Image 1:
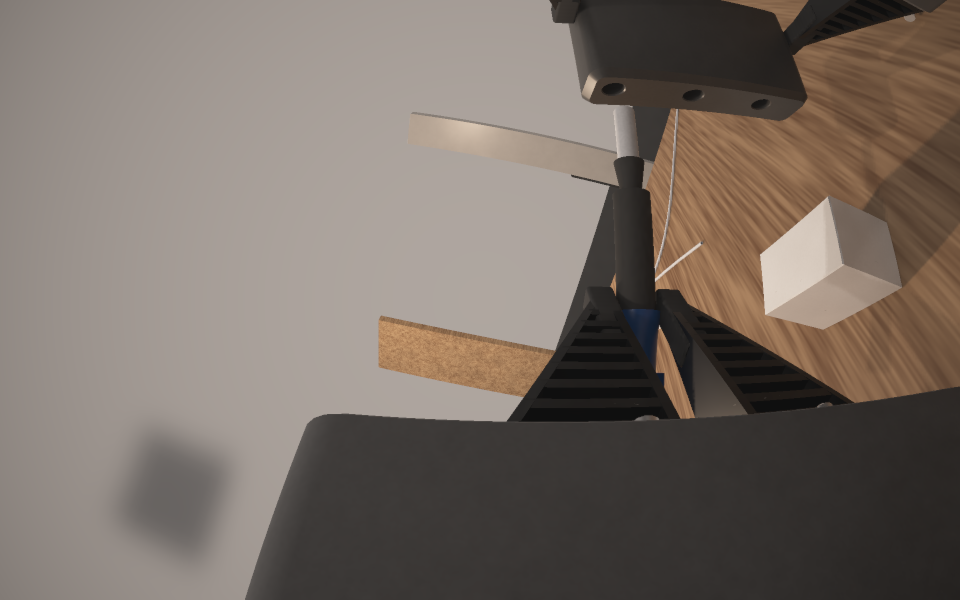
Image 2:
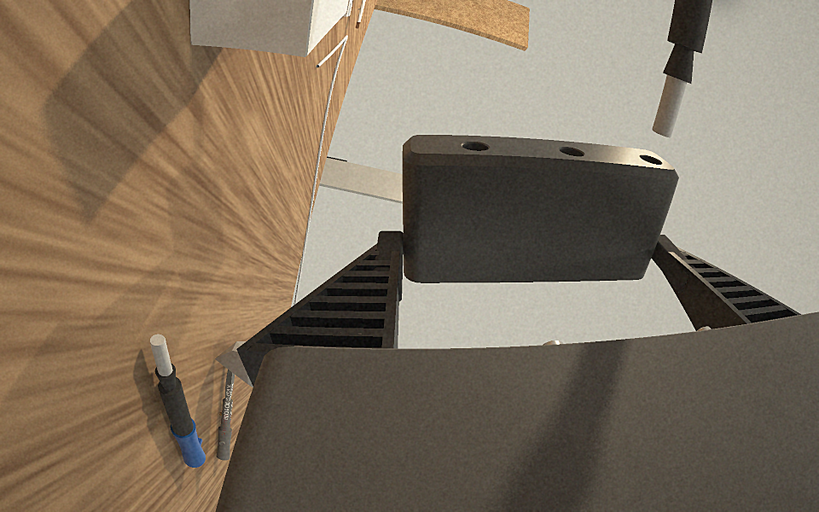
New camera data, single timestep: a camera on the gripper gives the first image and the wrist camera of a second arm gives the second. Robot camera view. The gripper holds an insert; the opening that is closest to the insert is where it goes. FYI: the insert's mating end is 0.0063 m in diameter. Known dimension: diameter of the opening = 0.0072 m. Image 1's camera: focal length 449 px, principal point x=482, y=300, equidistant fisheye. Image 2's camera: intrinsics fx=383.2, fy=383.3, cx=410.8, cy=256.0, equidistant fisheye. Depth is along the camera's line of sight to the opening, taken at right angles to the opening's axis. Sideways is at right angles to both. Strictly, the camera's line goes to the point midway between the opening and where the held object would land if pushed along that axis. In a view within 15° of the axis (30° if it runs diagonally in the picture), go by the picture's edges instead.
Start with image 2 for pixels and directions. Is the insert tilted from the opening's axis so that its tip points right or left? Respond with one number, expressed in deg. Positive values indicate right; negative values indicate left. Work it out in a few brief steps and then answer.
Tip at x=661, y=133
30 mm back along its center line: x=686, y=37
If it were straight, that would be at x=679, y=35
The difference has a component of 7.5 px right
At about 3.46 px/mm, that's 7.5 / 3.46 = 2.2 mm
Its rear end leans asin(2.2 / 30) = 4° that way, so its tip points left
=> -4
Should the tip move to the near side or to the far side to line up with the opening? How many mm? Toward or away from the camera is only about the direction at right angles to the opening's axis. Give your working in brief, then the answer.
Image 2: tip at x=661, y=133, opening at x=650, y=159
Image 1: tip at x=623, y=110, opening at x=613, y=89
Let g be the gap along the axis, d the offset away from image 2's camera, and s the offset to the right in image 2
s ≈ 1.3 mm
In image 2 it looks 8.6 mm out along the axis: 0.96 g + 0.26 d = 8.6
In image 1 it looks 1.8 mm across the axis (right is positive): -0.85 d - 0.53 s = 1.8
Solving: g = 9.8 mm, d = -2.9 mm
=> 2.9 mm to the far side
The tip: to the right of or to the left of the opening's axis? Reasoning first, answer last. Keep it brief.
Tip at x=661, y=133, opening at x=650, y=159
Gap along the axis ≈ 9.7 mm
Pushed straight in, it lands at x=654, y=163
Its miss has a component of 4.0 px right
Scale that way ≈ 3.13 px/mm
Offset = 4.0 / 3.13 = 1.3 mm
=> right
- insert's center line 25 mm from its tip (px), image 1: x=630, y=186
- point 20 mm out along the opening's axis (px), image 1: x=623, y=145
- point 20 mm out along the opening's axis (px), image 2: x=664, y=98
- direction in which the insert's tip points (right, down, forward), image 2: [-0.08, 0.80, 0.59]
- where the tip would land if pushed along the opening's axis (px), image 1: x=618, y=84
